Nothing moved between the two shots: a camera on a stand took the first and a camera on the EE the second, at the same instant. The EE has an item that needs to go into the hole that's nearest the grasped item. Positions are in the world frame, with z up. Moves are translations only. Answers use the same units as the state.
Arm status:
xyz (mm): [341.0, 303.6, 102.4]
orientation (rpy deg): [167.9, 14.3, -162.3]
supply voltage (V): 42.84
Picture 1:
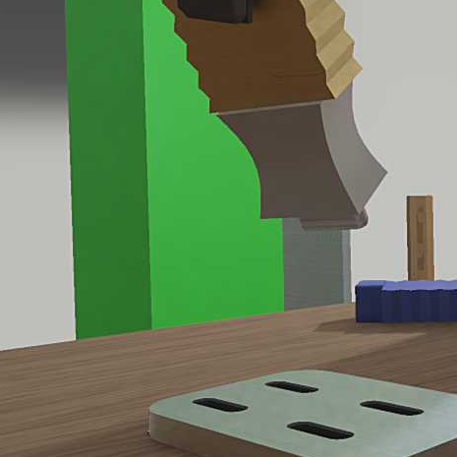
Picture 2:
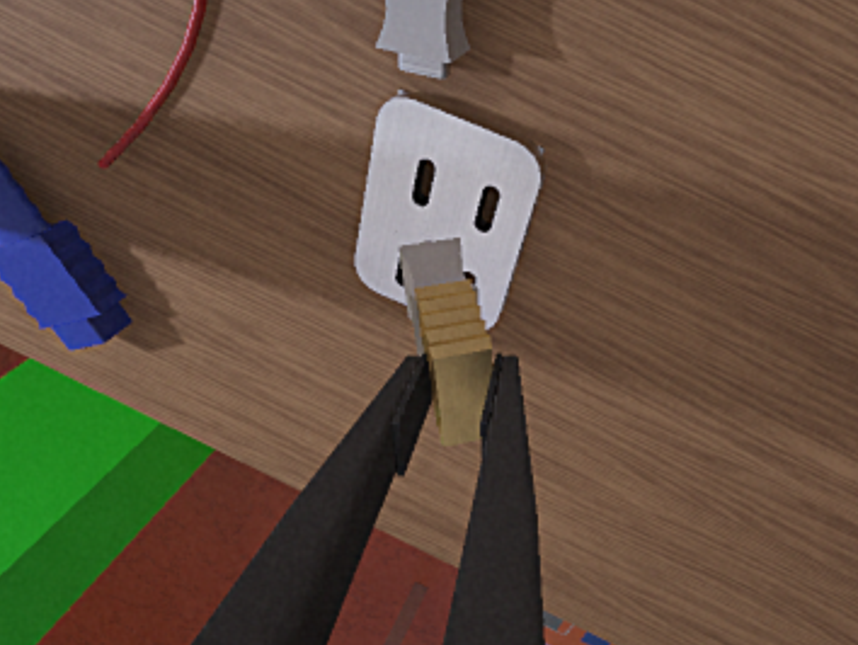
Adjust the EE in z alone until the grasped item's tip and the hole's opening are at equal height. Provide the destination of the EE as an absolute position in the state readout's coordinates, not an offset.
[341.0, 303.6, 52.7]
